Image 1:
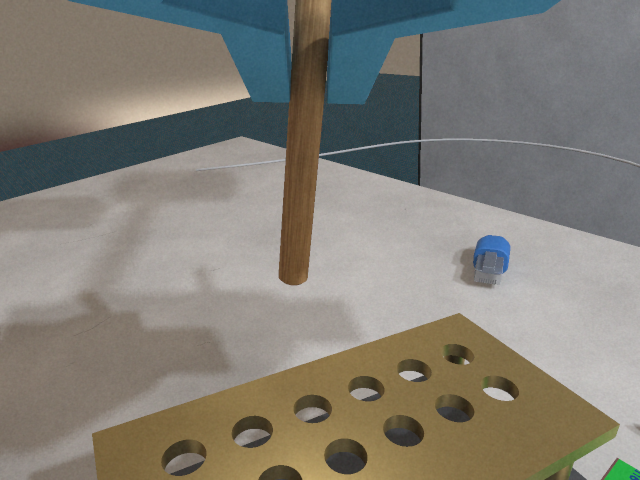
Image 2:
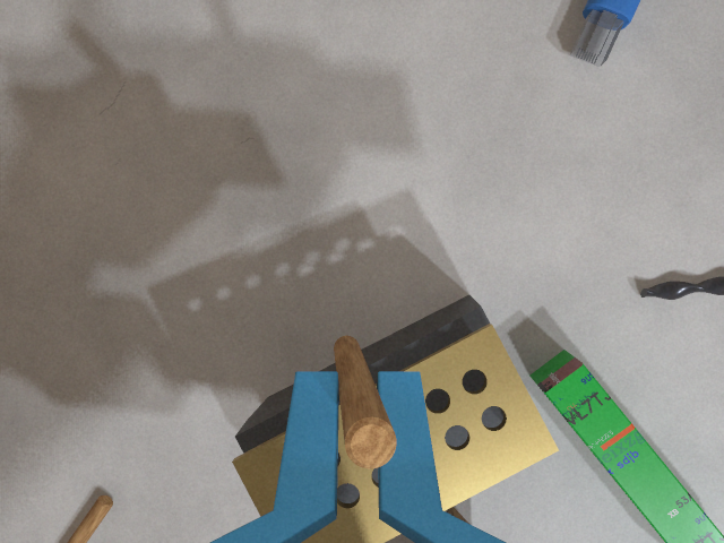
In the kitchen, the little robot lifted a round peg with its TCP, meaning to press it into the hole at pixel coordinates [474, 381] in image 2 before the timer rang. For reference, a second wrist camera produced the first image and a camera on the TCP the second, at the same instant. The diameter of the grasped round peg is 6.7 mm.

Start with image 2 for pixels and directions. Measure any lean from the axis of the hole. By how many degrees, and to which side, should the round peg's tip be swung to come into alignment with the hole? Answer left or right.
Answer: 4 degrees, right
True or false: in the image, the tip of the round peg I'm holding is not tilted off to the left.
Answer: False
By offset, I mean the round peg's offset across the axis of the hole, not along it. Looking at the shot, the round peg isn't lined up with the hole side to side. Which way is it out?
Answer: Left
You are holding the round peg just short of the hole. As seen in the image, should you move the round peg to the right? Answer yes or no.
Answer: Yes
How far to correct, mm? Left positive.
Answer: -36 mm
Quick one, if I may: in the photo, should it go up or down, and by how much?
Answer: Down, 11 mm
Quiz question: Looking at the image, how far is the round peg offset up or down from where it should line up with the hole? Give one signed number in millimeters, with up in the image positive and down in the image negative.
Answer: +11 mm
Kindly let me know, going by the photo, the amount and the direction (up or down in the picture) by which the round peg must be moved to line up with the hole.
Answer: Down, 11 mm
